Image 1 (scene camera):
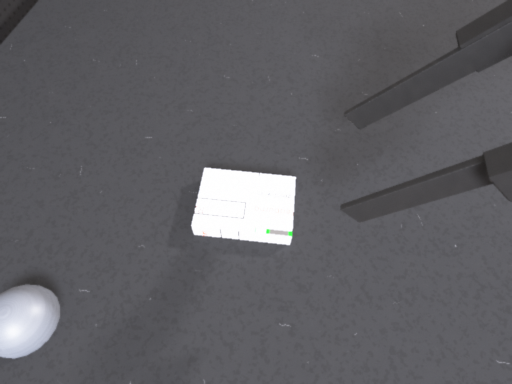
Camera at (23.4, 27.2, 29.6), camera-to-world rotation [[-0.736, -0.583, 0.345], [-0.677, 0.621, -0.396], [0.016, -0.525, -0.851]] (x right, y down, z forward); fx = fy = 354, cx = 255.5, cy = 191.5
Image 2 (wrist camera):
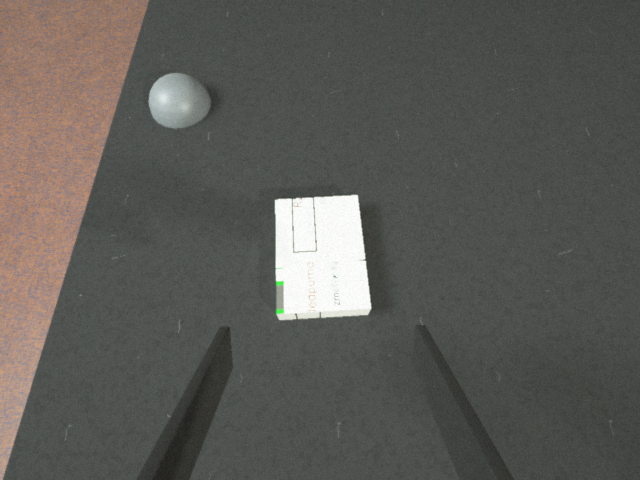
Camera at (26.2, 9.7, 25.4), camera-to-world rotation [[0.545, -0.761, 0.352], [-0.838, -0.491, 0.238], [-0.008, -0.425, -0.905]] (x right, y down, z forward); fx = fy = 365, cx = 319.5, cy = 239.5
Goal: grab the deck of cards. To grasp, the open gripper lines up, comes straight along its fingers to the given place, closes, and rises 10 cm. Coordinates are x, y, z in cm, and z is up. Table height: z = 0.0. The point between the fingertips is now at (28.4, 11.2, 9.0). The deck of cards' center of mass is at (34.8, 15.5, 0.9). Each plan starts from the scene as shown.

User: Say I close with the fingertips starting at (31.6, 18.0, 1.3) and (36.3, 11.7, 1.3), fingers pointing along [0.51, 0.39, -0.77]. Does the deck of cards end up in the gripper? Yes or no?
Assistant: Yes

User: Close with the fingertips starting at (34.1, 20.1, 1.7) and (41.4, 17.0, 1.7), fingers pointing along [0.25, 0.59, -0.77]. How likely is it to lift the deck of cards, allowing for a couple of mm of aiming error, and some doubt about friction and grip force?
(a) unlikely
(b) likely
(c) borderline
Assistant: a

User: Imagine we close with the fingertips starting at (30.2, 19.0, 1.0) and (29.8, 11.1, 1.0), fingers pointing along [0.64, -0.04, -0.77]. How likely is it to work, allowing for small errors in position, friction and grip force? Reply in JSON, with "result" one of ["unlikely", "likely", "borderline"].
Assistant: {"result": "unlikely"}

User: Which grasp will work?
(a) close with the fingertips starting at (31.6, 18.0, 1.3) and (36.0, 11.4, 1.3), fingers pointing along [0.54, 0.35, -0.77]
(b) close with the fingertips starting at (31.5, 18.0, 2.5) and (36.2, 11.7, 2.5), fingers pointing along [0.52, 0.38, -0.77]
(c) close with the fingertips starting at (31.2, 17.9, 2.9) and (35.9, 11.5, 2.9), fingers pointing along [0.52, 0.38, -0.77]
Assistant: (a)

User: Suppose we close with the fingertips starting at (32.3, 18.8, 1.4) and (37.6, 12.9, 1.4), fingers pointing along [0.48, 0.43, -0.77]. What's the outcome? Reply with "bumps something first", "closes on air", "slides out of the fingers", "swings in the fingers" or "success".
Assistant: success

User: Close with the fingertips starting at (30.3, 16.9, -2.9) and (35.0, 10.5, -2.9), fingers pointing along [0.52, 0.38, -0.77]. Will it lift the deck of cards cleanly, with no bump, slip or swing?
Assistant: No.

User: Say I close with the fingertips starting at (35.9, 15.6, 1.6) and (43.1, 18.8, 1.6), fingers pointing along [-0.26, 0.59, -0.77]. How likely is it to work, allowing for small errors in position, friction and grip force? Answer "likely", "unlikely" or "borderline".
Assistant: unlikely

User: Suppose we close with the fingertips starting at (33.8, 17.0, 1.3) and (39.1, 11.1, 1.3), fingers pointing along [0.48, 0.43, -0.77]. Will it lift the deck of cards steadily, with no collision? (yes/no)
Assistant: no
